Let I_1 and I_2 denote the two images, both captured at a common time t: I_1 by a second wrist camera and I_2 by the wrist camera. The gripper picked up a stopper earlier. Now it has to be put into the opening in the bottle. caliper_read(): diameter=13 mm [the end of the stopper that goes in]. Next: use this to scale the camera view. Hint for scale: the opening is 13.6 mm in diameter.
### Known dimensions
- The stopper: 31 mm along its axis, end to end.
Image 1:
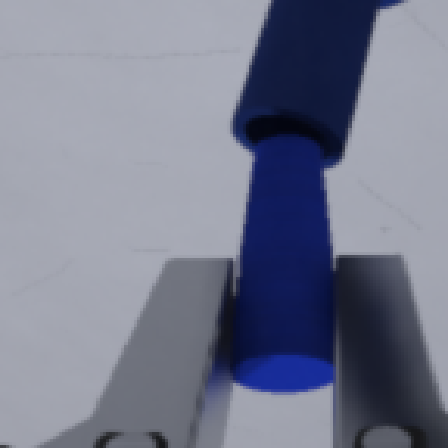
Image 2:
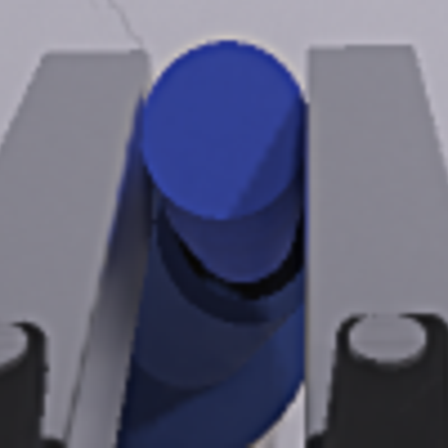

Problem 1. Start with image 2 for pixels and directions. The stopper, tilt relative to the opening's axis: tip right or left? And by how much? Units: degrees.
Right, 13°
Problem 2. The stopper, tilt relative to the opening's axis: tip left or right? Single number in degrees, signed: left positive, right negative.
-13
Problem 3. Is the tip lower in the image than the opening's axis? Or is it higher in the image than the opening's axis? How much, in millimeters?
Lower, 0.8 mm
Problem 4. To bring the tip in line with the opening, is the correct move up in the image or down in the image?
Up
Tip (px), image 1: [287, 152]
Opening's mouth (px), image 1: [287, 140]
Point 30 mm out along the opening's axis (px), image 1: [230, 343]
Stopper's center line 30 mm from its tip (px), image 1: [284, 367]
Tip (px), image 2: [242, 224]
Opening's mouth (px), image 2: [245, 222]
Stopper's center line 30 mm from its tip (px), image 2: [225, 130]
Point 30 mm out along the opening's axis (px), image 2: [312, 130]
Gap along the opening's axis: 2.3 mm
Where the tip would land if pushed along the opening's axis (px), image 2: [238, 230]
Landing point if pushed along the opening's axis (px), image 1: [291, 138]
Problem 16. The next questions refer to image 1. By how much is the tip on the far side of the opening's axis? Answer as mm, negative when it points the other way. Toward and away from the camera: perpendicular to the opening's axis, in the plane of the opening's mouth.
-0.9
